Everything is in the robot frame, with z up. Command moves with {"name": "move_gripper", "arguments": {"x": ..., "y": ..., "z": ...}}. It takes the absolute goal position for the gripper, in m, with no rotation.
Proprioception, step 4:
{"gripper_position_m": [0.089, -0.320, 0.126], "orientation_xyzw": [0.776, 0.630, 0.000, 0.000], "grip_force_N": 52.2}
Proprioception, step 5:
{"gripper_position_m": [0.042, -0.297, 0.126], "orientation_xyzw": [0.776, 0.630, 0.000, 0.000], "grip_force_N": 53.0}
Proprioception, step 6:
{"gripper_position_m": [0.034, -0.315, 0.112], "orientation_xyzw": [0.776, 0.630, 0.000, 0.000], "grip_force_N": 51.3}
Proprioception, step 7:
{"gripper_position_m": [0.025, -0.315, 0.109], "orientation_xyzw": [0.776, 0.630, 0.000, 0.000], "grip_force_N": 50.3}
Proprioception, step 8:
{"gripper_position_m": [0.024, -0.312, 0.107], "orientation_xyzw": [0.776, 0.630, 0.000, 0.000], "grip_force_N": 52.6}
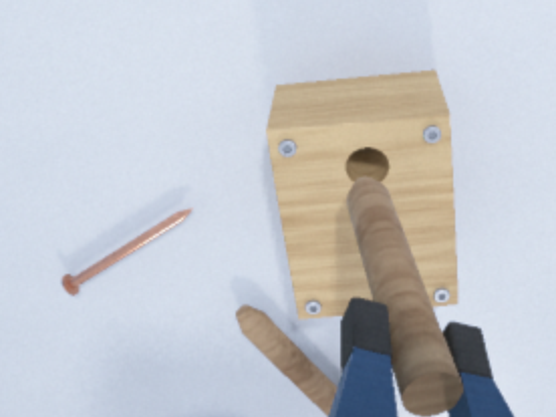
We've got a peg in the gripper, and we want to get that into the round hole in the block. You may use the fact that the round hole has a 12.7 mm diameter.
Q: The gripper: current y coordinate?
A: -0.312
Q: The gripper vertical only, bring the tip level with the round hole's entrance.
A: {"name": "move_gripper", "arguments": {"x": 0.024, "y": -0.312, "z": 0.094}}
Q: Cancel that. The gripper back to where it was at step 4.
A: {"name": "move_gripper", "arguments": {"x": 0.089, "y": -0.320, "z": 0.126}}
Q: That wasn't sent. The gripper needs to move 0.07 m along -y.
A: {"name": "move_gripper", "arguments": {"x": 0.024, "y": -0.382, "z": 0.107}}
